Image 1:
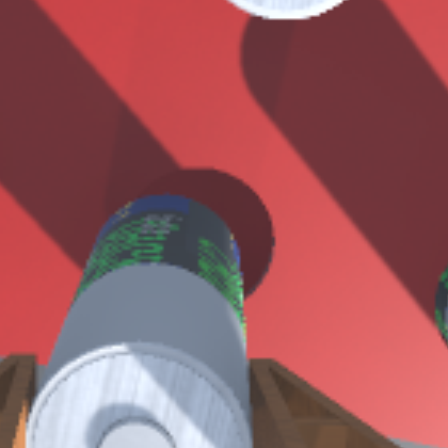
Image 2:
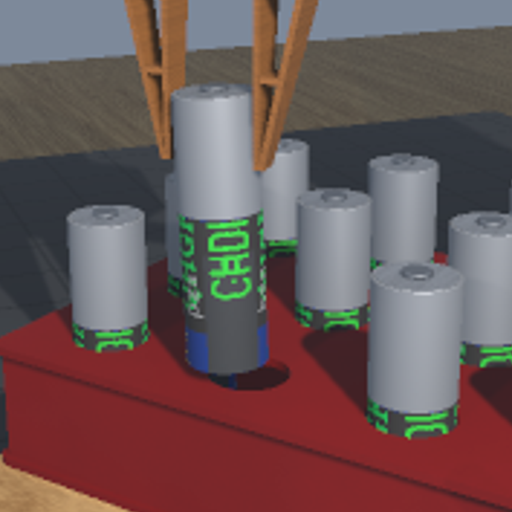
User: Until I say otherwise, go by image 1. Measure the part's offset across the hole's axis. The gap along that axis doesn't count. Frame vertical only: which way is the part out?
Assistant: Toward the bottom

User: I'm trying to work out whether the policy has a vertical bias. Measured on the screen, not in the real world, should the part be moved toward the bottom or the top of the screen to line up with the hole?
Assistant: Top

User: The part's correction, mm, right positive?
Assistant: 4.6 mm

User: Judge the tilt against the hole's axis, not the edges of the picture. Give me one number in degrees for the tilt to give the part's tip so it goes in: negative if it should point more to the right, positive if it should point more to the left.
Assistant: +2°
